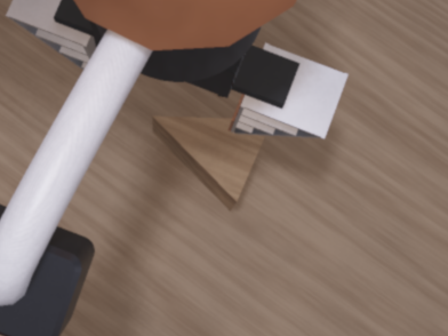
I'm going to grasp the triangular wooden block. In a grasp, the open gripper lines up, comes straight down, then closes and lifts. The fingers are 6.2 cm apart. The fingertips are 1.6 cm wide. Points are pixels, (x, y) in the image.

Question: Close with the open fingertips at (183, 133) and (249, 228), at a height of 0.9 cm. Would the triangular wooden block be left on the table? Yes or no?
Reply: Yes
